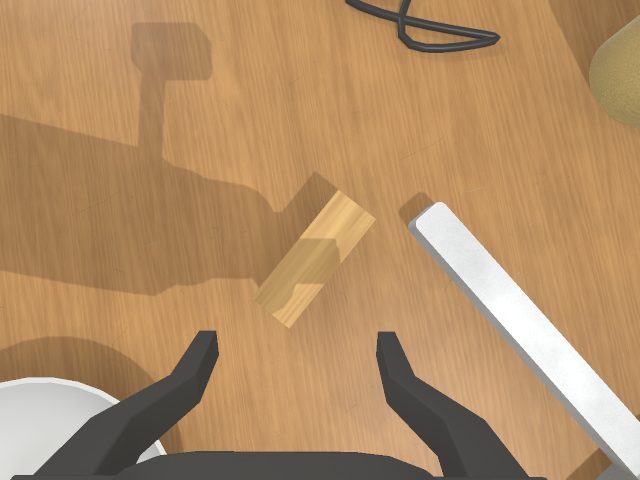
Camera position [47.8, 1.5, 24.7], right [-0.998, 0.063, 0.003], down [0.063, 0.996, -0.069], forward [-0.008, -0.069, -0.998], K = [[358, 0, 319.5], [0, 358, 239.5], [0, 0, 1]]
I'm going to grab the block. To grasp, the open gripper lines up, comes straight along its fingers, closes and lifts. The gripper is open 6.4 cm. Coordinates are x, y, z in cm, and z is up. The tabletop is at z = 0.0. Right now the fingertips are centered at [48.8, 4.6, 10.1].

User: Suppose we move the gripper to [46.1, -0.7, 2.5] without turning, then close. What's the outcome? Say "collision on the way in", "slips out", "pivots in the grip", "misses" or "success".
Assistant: success

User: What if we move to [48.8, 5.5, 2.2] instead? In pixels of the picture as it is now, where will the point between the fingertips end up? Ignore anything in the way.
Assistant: [305, 330]

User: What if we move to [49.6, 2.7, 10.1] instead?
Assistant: [275, 295]

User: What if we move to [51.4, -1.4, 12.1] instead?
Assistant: [213, 190]

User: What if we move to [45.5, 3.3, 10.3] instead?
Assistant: [379, 306]

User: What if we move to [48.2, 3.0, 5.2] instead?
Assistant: [312, 293]

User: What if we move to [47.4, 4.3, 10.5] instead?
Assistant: [332, 336]

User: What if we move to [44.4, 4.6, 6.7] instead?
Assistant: [390, 322]

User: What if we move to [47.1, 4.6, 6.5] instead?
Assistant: [335, 325]
